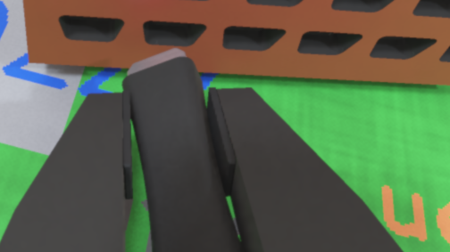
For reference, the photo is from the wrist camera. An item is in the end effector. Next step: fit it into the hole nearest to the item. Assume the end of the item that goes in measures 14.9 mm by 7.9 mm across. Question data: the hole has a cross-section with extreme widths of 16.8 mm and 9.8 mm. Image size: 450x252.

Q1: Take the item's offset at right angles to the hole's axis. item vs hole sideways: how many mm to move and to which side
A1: 4.1 mm, right
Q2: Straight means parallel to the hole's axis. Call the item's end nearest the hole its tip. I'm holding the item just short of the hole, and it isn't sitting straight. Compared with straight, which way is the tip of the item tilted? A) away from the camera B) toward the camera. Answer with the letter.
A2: A
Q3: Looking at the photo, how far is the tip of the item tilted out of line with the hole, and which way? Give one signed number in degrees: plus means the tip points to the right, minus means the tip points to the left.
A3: -6°
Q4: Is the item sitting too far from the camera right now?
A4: No
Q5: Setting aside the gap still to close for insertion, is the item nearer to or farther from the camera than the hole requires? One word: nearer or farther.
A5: nearer
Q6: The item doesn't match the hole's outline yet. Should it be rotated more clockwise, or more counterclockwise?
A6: It should be rotated more clockwise.
